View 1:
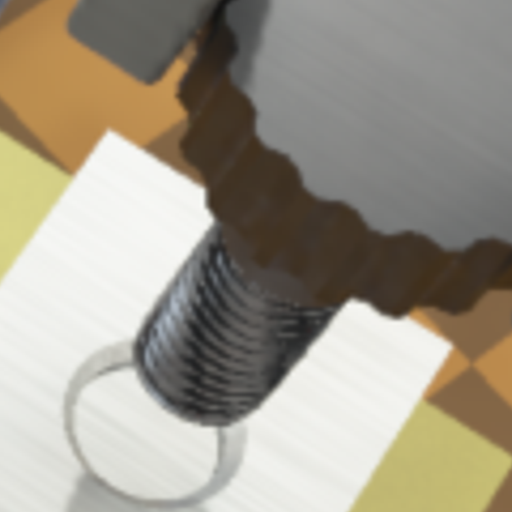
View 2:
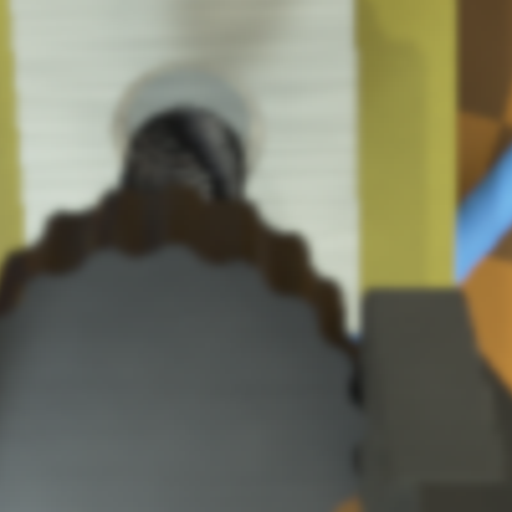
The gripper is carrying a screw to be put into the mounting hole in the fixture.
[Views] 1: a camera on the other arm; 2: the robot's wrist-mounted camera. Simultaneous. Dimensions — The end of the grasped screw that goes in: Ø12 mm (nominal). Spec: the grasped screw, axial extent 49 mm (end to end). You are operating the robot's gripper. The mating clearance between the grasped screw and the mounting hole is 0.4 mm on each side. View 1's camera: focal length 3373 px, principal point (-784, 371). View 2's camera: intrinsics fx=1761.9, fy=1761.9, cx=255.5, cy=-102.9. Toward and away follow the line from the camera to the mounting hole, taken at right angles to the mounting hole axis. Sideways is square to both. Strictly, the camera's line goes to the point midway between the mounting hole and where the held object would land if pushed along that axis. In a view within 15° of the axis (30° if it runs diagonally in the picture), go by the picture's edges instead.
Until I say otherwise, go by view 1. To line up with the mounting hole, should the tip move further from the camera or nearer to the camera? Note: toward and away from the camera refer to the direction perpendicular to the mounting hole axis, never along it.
Nearer
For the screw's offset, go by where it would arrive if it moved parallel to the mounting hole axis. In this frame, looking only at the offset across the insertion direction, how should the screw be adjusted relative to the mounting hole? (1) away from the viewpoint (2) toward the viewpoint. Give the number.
2
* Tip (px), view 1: (201, 363)
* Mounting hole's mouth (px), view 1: (154, 422)
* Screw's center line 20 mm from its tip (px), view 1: (286, 252)
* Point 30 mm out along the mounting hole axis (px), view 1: (278, 262)
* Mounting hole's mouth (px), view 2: (188, 133)
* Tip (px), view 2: (185, 160)
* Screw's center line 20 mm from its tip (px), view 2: (175, 253)
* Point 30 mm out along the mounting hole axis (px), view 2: (175, 266)
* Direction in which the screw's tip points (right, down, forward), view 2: [0.00, -0.24, 0.97]
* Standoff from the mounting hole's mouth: 10 mm
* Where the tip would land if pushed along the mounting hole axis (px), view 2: (188, 122)
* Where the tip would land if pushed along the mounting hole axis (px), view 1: (162, 413)
